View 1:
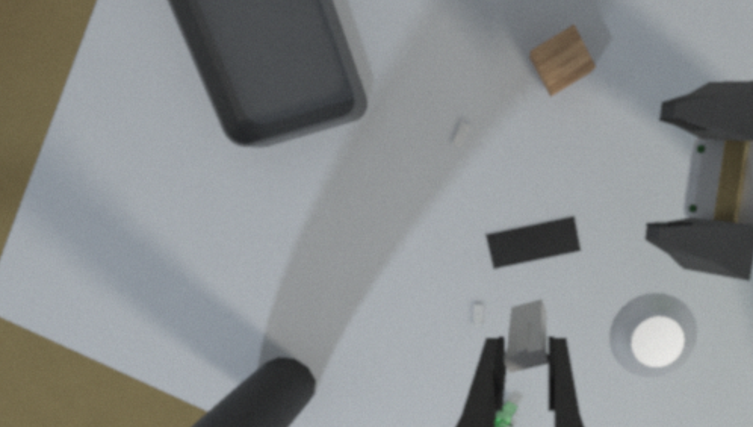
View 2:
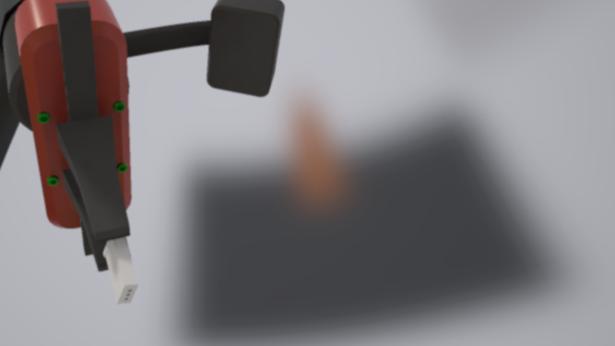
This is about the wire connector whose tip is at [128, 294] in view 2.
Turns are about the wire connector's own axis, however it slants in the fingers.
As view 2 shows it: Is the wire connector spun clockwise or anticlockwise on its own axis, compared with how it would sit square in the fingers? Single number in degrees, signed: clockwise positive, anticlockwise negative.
18
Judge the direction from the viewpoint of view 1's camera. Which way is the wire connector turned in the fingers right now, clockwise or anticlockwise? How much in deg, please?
anticlockwise, 18°
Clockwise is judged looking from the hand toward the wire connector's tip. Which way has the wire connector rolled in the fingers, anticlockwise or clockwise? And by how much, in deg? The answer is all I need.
anticlockwise, 18°
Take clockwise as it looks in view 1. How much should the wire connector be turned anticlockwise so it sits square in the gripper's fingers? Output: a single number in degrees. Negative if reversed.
-18
